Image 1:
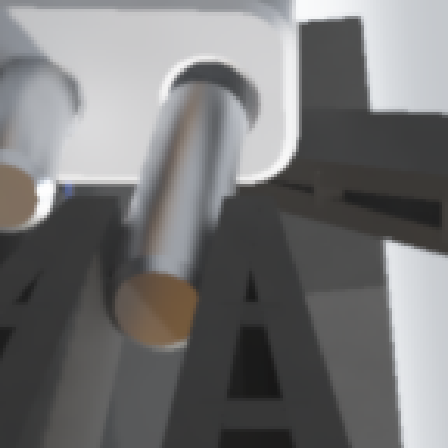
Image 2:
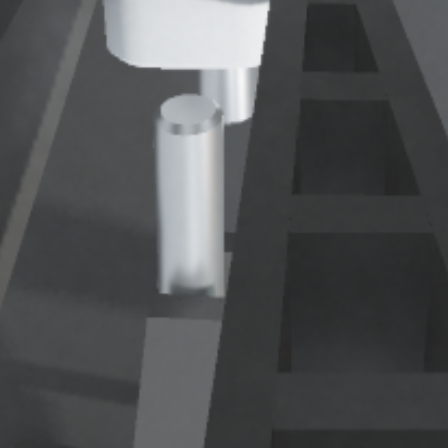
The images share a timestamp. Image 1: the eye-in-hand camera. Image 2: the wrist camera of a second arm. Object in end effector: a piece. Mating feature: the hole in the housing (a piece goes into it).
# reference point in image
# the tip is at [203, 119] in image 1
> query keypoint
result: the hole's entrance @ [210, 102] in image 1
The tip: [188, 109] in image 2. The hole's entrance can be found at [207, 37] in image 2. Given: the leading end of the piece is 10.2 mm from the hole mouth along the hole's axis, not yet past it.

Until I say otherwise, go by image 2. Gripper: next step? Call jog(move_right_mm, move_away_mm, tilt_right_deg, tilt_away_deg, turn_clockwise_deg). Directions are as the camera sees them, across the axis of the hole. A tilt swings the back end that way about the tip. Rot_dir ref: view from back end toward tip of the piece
jog(2.8, -0.6, 2, -3, 0)
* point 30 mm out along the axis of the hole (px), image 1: [196, 241]
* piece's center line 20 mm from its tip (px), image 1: [182, 208]
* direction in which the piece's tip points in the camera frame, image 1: [-0.05, -0.52, 0.85]
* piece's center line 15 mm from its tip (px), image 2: [189, 206]
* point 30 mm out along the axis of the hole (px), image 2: [215, 241]
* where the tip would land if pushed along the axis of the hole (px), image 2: [184, 36]
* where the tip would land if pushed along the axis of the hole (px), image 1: [207, 78]
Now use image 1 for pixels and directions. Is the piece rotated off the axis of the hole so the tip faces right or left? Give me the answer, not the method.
right
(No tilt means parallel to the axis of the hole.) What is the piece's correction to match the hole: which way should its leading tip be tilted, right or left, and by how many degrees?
Left, 3 degrees
